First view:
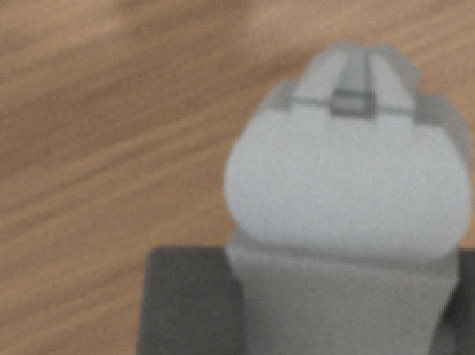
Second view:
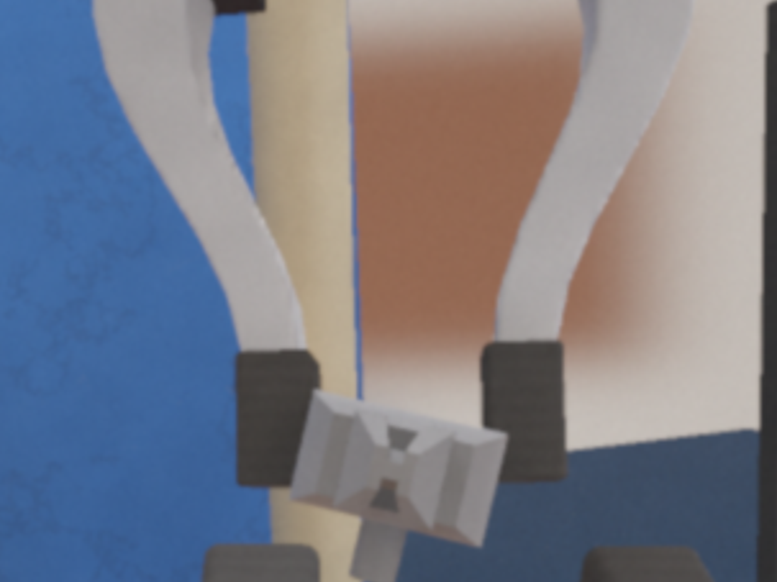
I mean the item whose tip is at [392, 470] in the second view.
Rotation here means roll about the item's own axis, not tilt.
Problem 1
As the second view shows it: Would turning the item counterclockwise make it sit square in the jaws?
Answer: yes
